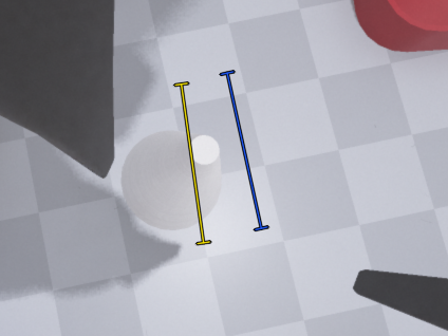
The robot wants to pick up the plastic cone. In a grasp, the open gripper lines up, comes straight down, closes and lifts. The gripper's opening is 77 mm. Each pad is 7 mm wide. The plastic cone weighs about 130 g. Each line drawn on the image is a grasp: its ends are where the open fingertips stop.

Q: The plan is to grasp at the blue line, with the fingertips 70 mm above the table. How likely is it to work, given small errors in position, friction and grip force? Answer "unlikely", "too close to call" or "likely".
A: unlikely
